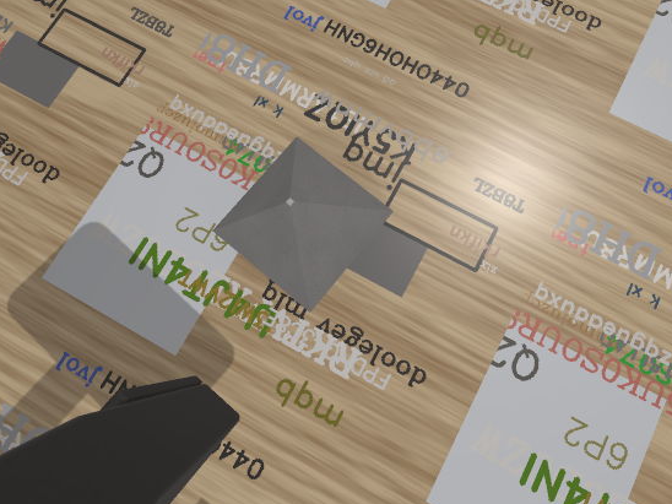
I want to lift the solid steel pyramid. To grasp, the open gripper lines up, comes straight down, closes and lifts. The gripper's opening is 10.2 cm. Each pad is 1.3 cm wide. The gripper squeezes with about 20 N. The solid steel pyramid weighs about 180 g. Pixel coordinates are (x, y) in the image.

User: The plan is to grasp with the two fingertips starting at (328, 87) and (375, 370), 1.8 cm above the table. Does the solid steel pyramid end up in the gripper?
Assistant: No.
